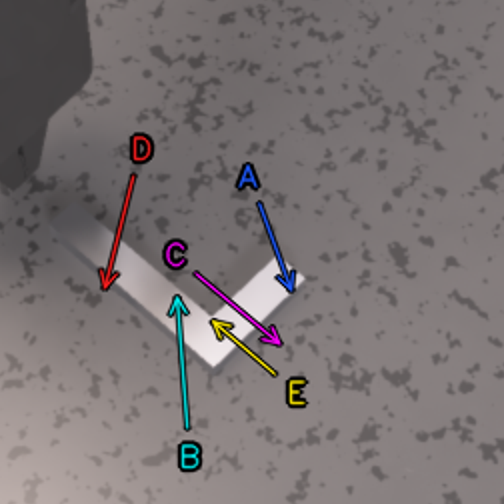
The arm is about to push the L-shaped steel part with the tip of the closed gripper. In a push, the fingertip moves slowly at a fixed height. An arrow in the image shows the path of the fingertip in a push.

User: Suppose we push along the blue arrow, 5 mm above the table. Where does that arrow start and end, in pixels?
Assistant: From [259, 203] to [291, 289]

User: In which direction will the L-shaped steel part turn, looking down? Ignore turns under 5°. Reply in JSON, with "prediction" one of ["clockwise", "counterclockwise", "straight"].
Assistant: {"prediction": "clockwise"}
